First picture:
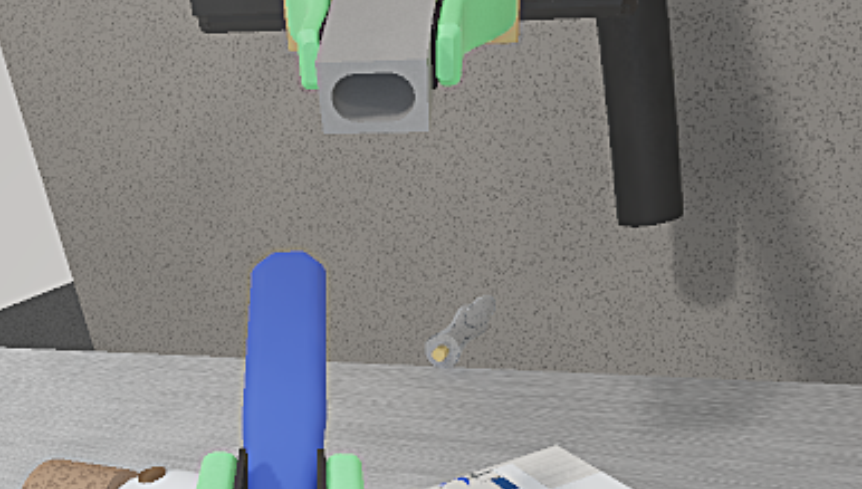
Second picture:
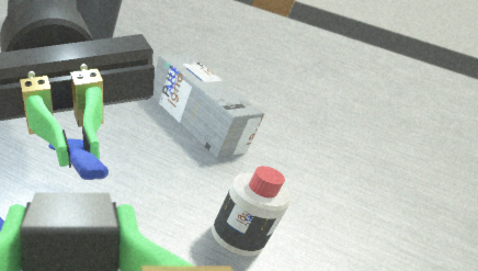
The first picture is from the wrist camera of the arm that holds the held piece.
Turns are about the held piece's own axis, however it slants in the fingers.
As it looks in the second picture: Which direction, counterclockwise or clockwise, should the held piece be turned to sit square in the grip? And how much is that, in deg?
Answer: counterclockwise, 5°
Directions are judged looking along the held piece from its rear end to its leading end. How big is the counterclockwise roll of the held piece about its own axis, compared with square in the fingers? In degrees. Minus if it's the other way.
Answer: 5
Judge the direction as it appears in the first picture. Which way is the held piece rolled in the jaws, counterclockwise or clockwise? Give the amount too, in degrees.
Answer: counterclockwise, 5°
